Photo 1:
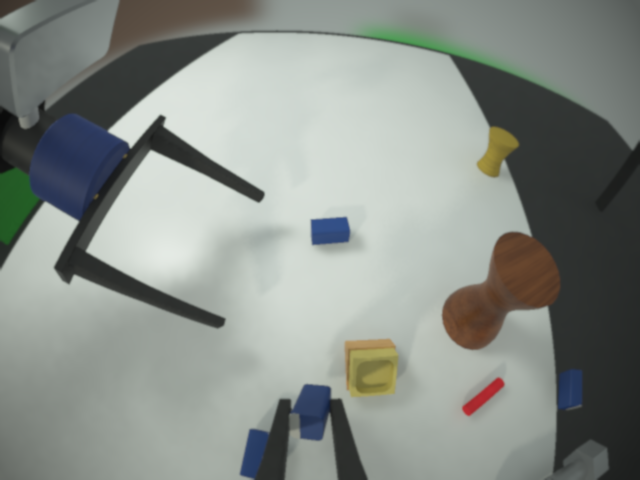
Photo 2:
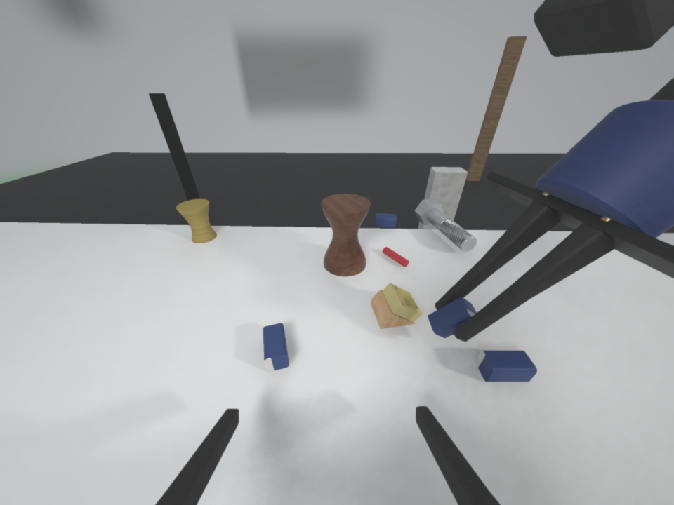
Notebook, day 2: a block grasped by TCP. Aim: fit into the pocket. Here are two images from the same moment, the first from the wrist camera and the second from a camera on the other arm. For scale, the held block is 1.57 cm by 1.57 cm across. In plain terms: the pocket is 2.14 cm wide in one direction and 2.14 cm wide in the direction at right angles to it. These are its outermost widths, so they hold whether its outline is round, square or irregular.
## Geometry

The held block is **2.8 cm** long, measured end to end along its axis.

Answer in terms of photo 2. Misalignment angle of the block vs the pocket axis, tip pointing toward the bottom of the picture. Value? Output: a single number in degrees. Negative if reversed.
-10

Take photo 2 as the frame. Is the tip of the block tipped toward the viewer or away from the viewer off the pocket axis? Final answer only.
away

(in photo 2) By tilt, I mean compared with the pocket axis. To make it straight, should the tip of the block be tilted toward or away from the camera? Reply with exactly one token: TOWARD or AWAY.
TOWARD

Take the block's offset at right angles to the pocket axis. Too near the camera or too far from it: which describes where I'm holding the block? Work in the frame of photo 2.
Too near the camera.

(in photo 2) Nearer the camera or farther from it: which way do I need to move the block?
Farther from it.

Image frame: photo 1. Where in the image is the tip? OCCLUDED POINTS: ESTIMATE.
(317, 396)

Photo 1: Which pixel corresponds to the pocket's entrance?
(374, 377)

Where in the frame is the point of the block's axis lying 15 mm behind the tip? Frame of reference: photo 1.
(311, 411)

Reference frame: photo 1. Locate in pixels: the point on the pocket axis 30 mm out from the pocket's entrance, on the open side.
(388, 405)

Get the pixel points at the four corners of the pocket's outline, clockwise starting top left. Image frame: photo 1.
(356, 361), (394, 359), (391, 391), (355, 394)

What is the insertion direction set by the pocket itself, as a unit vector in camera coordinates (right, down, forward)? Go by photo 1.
[-0.02, 0.00, 1.00]

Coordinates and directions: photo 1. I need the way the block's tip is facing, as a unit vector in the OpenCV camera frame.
[0.18, -0.03, 0.98]

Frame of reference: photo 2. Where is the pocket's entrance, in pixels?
(406, 297)

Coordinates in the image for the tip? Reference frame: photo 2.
(436, 326)

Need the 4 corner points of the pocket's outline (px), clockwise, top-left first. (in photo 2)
(393, 285), (409, 293), (420, 311), (402, 303)

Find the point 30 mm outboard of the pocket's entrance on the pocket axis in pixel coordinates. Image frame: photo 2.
(432, 273)

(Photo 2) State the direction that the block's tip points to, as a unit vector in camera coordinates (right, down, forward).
[-0.63, 0.58, 0.52]

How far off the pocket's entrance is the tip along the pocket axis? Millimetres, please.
6 mm

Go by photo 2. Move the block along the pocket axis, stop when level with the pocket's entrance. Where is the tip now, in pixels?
(430, 331)

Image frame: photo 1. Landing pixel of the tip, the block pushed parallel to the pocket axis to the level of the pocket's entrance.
(316, 390)
